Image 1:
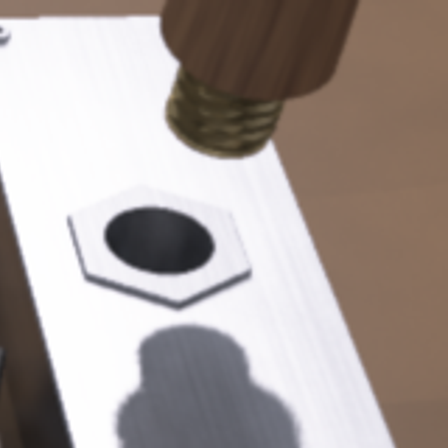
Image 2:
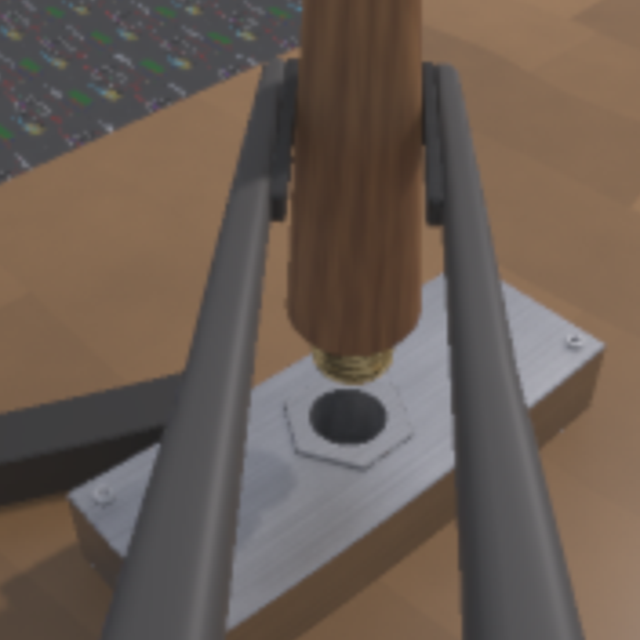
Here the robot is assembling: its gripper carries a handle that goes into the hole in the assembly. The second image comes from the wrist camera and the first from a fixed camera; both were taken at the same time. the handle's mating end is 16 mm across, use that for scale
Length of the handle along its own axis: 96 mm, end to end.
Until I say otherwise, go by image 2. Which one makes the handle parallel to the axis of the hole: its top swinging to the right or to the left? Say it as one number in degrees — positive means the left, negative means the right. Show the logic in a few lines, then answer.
Lower end at (352, 355)
50 mm back along its center line: (358, 157)
If it were straight, that would be at (364, 135)
The difference has a component of 5.1 px to the left
At about 6.18 px/mm, that's 5.1 / 6.18 = 0.8 mm
Its top leans asin(0.8 / 50) = 1° that way, so its lower end points to the right
Final answer: -1
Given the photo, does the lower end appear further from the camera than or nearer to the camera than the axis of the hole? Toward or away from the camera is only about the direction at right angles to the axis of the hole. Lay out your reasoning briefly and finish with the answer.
Image 2: lower end at (352, 355), hole at (348, 416)
Image 1: lower end at (216, 124), hole at (159, 240)
Let g be the gap along the axis, d the offset away from image 2's camera, and s the offset to the right in image 2
s ≈ 0.2 mm
In image 2 it looks 11.9 mm out along the axis: 0.68 g + 0.74 d = 11.9
In image 1 it looks 4.2 mm across the axis (right is positive): -0.9 d + 0.44 s = 4.2
Solving: g = 22.5 mm, d = -4.6 mm
Final answer: nearer
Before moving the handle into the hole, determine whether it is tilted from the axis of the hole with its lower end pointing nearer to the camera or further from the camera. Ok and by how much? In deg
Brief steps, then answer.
If it were straight, the handle would be seen about 46° from end-on
It's seen about 39° from end-on
Its top leans 46 - 39 = 7° nearer to the camera, so its lower end points further from the camera
Final answer: further, 7°
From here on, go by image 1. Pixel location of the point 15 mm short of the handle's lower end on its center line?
(249, 38)
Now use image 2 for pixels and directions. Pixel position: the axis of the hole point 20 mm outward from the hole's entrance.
(351, 348)
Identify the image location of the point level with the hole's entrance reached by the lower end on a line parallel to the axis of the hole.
(348, 432)
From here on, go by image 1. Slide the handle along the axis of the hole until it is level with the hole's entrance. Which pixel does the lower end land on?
(185, 253)
